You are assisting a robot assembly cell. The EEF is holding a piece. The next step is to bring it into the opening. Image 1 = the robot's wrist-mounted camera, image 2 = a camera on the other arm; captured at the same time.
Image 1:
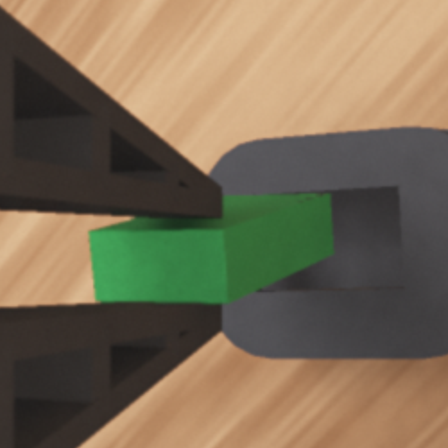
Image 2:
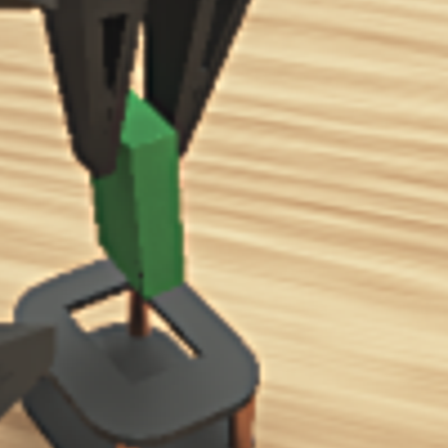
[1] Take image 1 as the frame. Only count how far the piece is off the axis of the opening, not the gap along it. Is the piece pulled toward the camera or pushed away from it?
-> pushed
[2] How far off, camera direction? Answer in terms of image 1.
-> 2 mm too far from the camera.
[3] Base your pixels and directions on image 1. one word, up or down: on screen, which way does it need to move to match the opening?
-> down
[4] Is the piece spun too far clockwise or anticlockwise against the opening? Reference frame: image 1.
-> clockwise
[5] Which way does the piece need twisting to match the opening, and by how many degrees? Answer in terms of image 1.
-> Counterclockwise, 2°
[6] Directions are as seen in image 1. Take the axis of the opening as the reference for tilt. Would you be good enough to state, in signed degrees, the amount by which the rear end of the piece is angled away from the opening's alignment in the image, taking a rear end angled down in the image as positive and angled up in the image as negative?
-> +5°
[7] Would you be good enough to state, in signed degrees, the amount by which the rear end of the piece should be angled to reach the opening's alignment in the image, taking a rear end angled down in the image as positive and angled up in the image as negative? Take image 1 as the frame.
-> -5°
